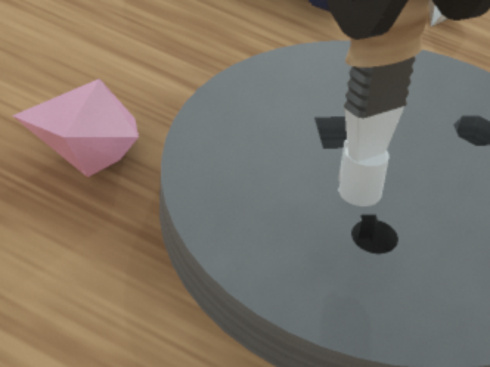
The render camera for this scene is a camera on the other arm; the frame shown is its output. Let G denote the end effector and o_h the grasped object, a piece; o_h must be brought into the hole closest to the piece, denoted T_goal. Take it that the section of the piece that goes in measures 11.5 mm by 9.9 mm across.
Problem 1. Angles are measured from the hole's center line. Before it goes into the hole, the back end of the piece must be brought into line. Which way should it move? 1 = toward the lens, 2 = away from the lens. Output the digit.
1
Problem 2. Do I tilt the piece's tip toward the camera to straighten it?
No.
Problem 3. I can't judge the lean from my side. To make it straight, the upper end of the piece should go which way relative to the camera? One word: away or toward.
toward
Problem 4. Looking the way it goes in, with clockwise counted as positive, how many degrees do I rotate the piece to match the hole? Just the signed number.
+25
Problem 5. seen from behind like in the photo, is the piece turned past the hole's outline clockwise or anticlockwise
anticlockwise
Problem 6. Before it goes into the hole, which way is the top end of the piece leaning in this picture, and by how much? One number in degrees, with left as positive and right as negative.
3°
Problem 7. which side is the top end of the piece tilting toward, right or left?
left
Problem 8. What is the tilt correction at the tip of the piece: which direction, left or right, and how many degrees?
Left, 3°
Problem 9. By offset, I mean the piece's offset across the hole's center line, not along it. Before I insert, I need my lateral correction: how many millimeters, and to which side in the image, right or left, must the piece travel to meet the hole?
5.7 mm, right
